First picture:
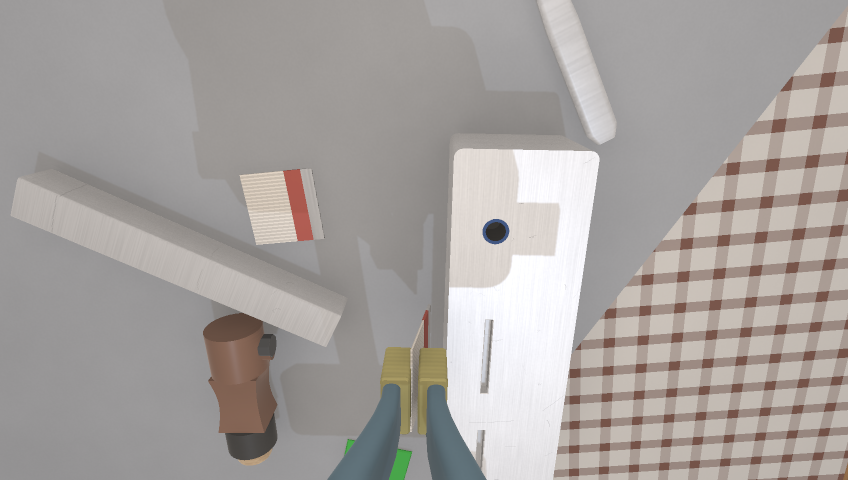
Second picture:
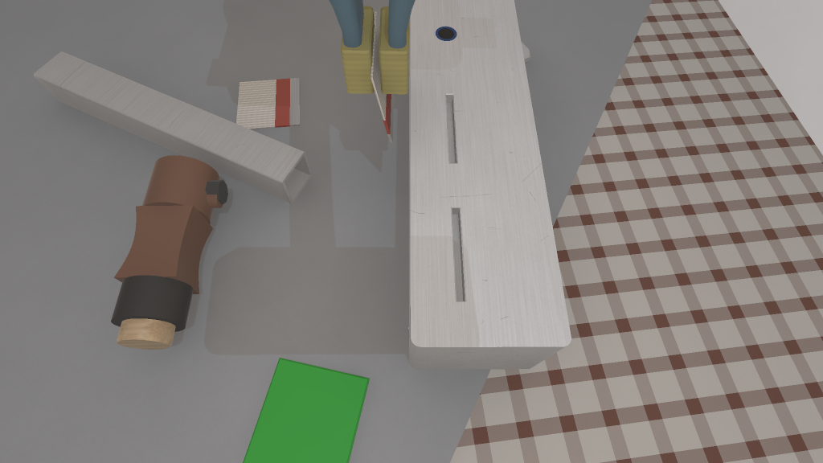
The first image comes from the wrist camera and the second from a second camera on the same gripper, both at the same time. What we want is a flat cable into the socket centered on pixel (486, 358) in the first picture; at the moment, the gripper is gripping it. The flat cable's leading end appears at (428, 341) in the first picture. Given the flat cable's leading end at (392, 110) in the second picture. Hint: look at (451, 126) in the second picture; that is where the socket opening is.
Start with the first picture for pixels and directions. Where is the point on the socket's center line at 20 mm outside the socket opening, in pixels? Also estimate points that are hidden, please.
(494, 399)

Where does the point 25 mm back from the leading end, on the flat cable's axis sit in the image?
(411, 390)

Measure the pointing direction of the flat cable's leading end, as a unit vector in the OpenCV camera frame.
[0.18, -0.32, 0.93]

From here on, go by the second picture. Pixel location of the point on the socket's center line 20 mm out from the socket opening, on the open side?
(458, 78)

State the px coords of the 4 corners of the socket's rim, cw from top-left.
(446, 94), (452, 94), (457, 162), (449, 162)

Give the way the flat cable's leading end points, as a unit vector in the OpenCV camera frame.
[0.15, 0.46, 0.88]

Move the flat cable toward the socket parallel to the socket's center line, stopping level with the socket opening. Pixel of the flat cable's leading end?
(392, 111)

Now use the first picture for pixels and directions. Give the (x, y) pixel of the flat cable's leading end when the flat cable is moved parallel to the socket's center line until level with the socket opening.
(428, 340)

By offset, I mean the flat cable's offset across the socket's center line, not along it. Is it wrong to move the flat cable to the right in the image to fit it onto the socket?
No

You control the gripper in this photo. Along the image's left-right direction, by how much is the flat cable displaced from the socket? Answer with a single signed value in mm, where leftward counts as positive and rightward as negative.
+18.0 mm

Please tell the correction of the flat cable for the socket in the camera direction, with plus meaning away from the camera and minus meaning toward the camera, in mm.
+8.2 mm

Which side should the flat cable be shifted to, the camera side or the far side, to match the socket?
The far side, 8.2 mm.

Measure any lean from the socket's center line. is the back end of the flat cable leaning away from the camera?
no

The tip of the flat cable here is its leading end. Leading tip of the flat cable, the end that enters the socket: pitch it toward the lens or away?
Toward the lens

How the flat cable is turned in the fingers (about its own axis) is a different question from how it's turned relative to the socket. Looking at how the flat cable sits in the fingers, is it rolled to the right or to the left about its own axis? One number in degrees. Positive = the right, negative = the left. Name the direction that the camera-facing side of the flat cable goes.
0

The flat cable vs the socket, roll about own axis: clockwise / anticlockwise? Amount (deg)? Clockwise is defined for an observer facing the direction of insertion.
0 deg

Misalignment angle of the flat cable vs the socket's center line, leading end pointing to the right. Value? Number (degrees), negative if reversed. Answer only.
10
